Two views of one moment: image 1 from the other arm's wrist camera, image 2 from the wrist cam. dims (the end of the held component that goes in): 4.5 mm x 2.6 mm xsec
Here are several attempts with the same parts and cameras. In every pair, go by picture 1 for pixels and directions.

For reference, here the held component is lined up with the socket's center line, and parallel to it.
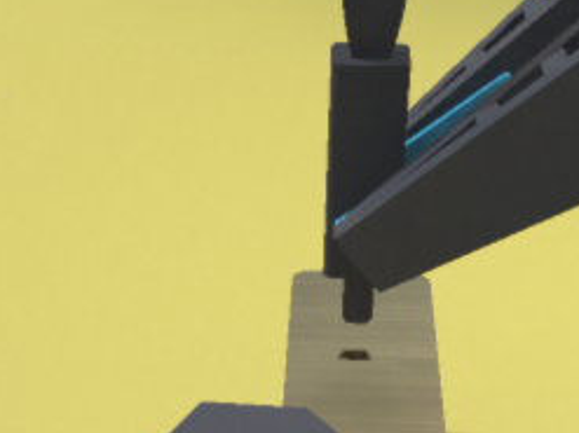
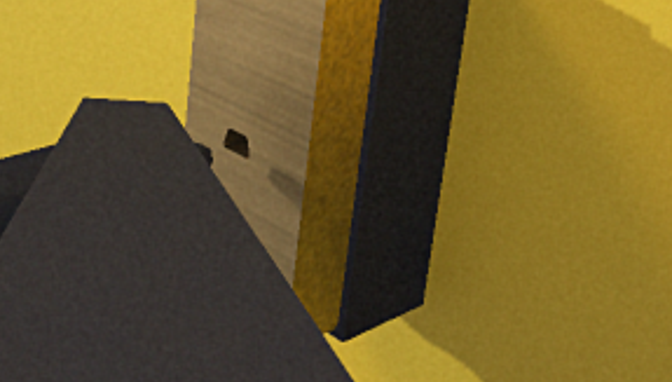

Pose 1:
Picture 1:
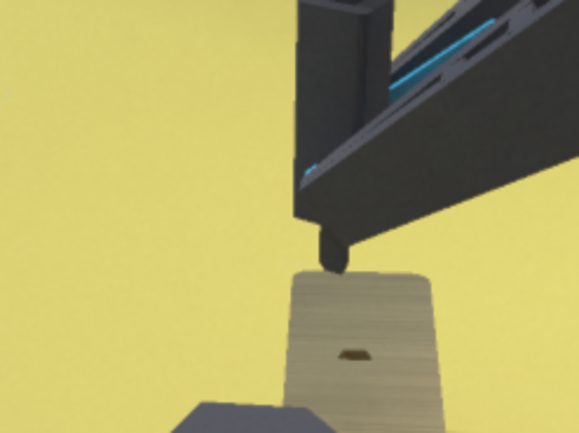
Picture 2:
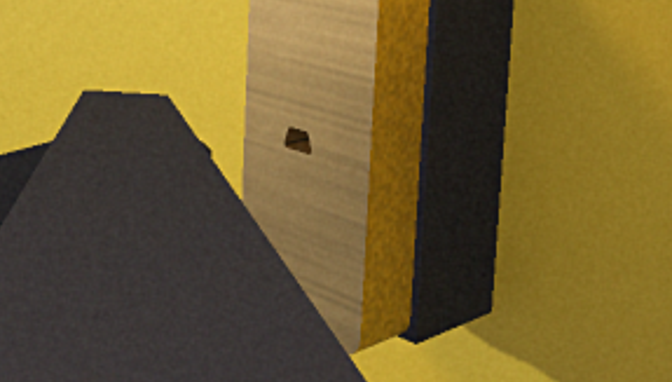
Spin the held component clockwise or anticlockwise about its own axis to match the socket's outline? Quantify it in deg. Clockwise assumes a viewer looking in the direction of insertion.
28° anticlockwise

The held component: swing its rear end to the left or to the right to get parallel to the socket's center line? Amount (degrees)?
0°

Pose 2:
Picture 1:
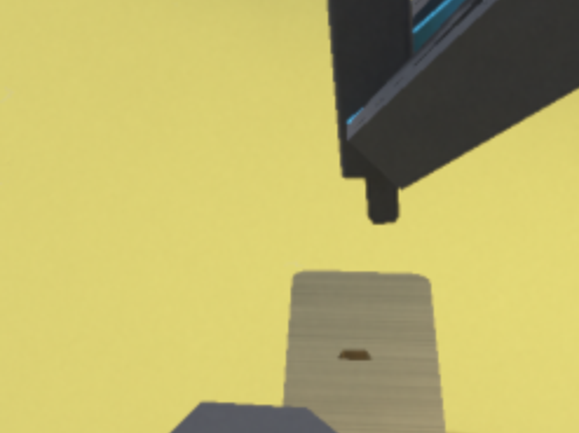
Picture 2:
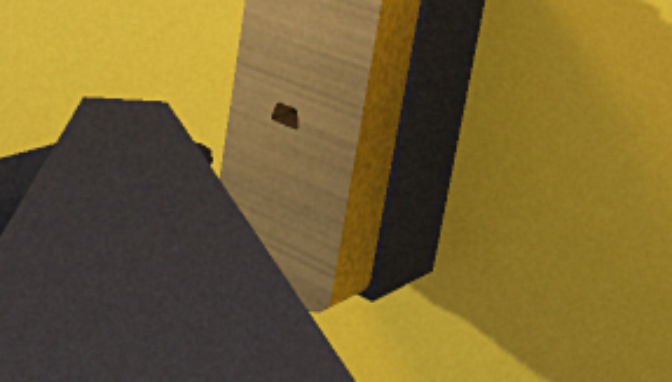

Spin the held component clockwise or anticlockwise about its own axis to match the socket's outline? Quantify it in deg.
2° anticlockwise

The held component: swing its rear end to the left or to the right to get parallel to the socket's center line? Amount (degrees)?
6° right

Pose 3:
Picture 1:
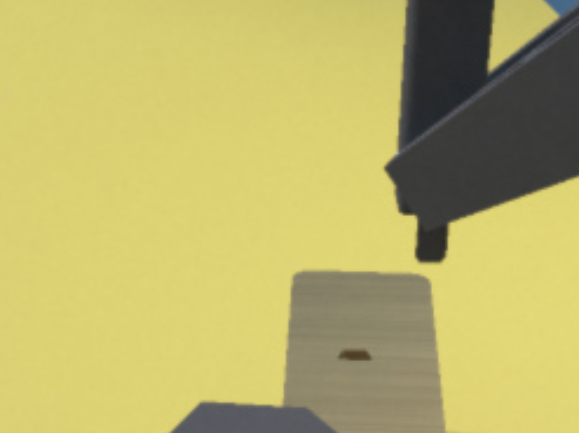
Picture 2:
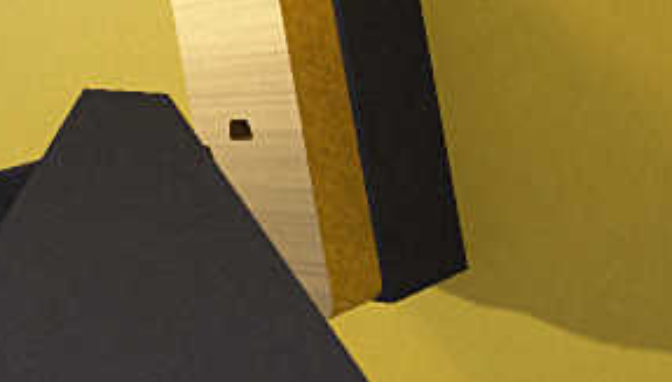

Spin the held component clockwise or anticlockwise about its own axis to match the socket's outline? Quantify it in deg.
3° clockwise

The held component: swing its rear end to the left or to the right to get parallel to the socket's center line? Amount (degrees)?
0°

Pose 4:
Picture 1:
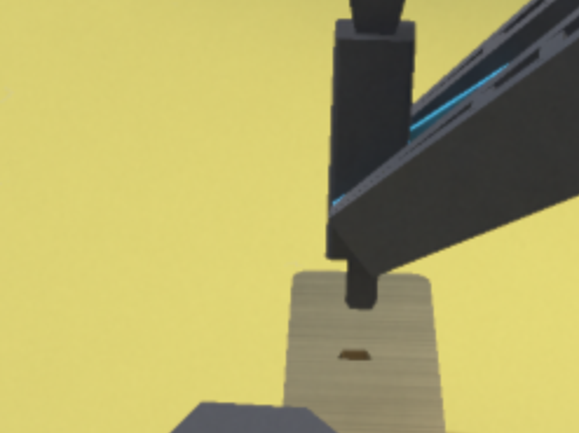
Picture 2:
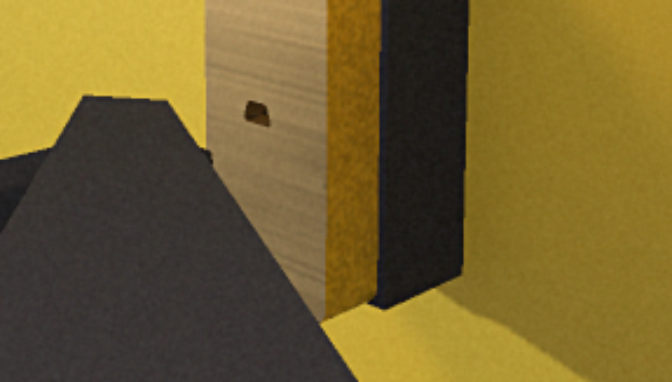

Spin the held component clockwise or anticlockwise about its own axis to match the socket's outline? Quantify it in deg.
2° anticlockwise

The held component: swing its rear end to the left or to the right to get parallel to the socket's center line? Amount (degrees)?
0°

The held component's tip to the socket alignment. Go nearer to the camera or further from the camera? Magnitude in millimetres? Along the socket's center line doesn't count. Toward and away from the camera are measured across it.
4 mm further

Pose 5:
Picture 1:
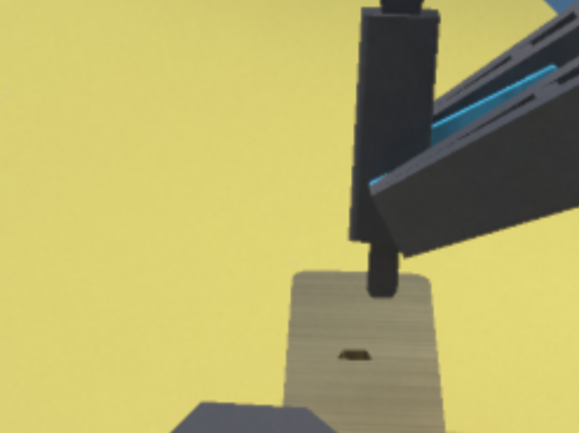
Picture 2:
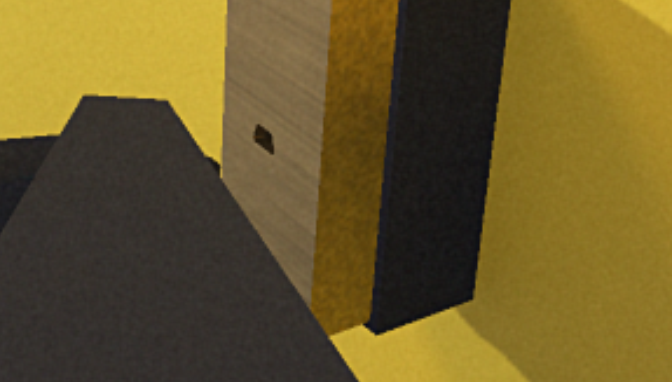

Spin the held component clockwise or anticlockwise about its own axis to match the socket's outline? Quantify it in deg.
1° anticlockwise

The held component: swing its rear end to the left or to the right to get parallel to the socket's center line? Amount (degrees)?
0°
